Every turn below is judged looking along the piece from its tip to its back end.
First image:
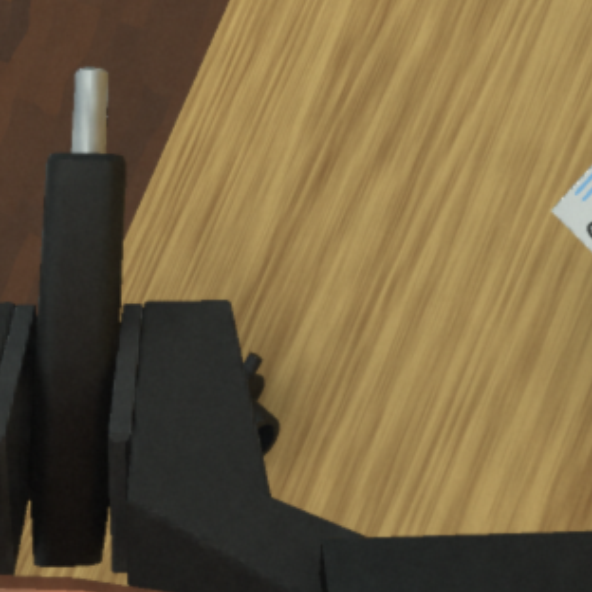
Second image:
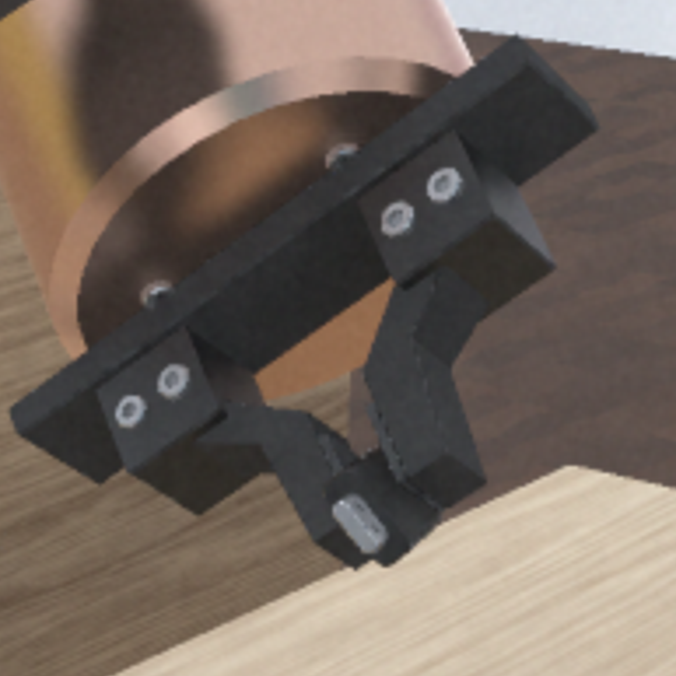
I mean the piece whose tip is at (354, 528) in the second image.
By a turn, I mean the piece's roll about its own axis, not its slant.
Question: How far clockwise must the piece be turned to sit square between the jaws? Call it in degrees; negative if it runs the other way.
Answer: 4
